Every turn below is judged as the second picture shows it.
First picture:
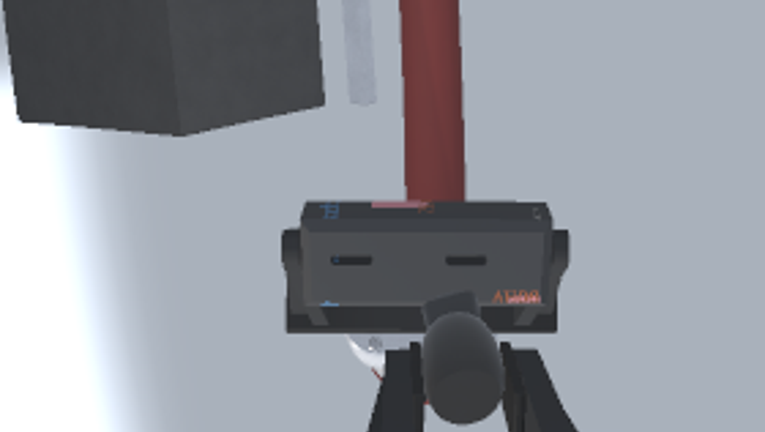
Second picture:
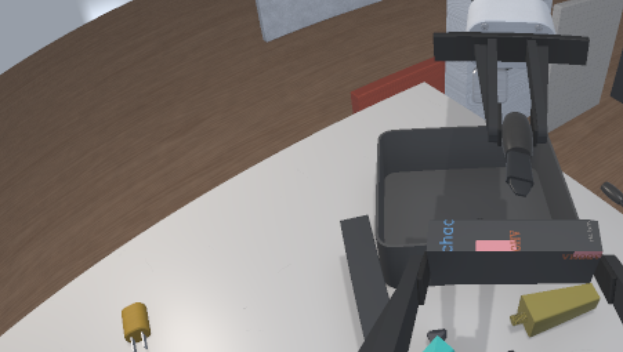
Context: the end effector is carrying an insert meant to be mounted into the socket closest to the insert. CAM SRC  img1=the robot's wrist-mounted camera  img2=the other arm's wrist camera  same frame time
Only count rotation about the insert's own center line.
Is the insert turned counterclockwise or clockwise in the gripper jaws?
Clockwise

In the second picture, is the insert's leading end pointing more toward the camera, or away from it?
Toward

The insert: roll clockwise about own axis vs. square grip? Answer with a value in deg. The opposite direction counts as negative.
16
